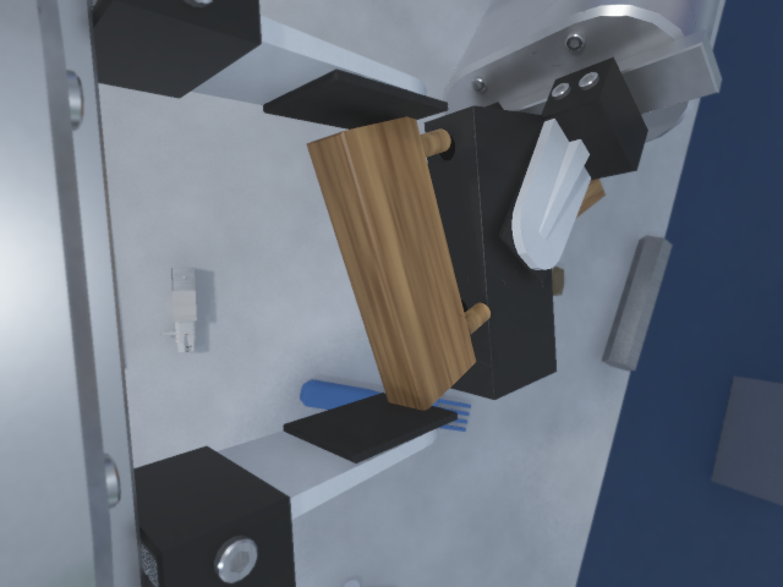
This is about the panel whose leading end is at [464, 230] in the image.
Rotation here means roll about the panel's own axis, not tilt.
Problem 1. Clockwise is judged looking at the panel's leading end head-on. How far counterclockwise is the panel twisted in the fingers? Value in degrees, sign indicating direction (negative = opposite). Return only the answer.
-2
